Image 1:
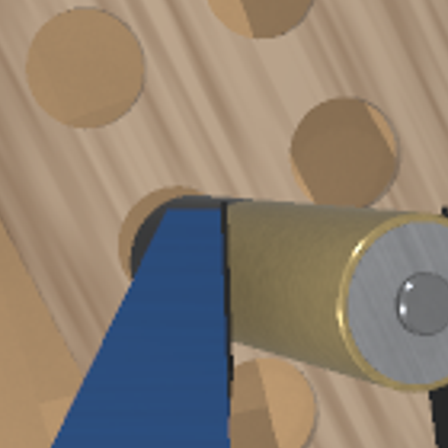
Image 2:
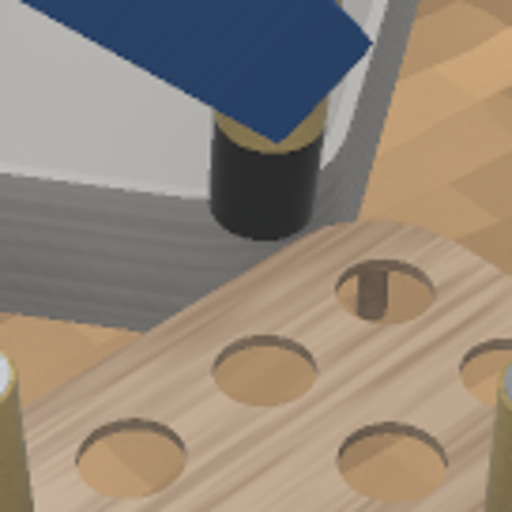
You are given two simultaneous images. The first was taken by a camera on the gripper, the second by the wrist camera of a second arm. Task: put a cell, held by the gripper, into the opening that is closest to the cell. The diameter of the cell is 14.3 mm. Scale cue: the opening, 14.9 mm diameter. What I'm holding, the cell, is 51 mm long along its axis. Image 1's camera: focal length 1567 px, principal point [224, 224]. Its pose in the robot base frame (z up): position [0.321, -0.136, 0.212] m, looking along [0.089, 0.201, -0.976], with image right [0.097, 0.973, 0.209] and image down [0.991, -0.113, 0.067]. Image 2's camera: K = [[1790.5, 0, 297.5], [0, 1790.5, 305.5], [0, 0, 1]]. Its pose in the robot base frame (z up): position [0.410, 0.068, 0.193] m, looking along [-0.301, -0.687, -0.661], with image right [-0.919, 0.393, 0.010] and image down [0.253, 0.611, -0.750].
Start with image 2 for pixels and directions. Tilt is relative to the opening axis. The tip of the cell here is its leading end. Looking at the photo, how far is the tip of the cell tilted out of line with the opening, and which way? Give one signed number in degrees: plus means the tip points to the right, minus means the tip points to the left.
-4°
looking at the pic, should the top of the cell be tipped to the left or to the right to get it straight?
left
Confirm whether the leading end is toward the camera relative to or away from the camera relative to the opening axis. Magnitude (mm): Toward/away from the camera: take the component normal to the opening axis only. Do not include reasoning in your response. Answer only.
away, 3 mm
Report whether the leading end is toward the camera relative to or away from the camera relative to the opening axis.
away
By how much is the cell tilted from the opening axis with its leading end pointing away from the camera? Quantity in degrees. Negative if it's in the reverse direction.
+10
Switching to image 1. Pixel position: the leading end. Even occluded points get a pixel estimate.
[191, 260]
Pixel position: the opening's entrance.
[176, 245]
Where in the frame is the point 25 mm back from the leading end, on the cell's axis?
[288, 278]
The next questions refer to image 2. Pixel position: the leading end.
[261, 202]
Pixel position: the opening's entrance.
[264, 370]
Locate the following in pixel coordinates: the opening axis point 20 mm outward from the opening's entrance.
[264, 261]
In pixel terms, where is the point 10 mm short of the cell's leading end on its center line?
[266, 150]
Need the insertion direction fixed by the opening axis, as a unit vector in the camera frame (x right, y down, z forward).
[-0.01, 0.75, 0.66]
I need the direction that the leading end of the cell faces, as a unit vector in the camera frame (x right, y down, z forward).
[-0.08, 0.63, 0.77]
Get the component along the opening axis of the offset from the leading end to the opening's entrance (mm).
27 mm
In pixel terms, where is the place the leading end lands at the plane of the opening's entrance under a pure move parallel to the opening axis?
[262, 353]
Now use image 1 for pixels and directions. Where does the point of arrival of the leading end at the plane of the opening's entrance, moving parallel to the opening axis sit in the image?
[150, 241]
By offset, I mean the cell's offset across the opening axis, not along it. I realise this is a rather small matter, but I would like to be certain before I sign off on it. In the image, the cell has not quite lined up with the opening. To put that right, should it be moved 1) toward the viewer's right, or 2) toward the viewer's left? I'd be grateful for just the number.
1
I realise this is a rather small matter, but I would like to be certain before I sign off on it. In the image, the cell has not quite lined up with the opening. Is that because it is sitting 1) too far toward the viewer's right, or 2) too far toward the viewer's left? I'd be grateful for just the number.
2
